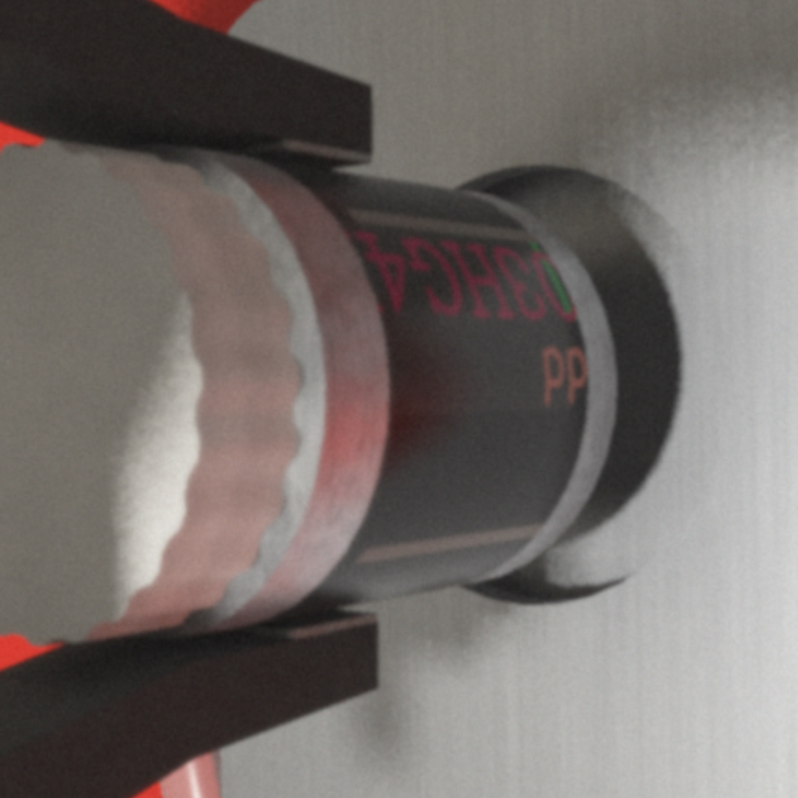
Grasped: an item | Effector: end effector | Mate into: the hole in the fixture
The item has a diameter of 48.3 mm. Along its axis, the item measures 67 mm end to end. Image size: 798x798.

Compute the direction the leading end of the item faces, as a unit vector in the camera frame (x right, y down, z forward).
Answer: [0.69, -0.05, 0.72]
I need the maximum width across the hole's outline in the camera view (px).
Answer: 440 px
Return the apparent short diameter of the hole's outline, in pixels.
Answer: 379 px
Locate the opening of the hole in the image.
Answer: (518, 387)
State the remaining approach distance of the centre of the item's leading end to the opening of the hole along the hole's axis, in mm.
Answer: 6.0 mm
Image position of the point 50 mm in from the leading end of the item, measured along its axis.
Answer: (155, 393)
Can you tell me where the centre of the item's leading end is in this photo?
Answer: (448, 388)
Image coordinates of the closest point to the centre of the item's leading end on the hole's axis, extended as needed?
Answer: (491, 387)
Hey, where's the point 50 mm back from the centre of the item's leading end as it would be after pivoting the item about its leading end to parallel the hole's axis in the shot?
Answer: (155, 393)
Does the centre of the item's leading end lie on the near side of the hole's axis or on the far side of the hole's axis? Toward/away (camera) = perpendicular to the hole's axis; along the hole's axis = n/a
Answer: Far side
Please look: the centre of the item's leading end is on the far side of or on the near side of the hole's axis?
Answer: Far side
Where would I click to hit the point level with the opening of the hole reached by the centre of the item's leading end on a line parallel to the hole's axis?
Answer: (475, 388)
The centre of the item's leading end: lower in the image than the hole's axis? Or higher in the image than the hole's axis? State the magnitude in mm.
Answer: Lower, 0.1 mm
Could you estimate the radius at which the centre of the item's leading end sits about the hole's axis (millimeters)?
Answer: 6.3 mm
